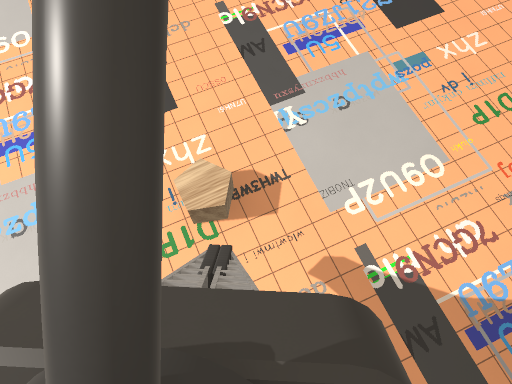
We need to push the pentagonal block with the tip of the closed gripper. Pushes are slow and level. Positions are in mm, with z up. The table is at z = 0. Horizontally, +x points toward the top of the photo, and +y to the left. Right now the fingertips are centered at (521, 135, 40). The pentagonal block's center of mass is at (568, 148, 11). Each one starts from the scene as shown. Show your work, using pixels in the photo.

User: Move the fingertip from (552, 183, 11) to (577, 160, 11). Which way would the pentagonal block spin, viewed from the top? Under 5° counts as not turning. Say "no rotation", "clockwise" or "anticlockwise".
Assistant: Center of mass: (205, 192)
Path: (146, 218) to (187, 179)
Looking along the push, its line passes 15 mm left of the center of mass.
Pushing on the left turns it clockwise.
Answer: clockwise

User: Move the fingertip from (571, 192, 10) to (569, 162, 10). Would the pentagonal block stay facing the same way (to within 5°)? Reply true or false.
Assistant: Center of mass: (205, 192)
Path: (135, 188) to (184, 192)
The line of the push goes through the center of mass.
That leaves almost no lever to turn it.
Answer: true

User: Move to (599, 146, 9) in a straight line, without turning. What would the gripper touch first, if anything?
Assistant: Path of the gripper's tip: (220, 255) to (212, 149)
Height above the table: 40 mm to 9 mm
After 40 mm, a finger hits the pentagonal block at (211, 206).
Answer: The pentagonal block
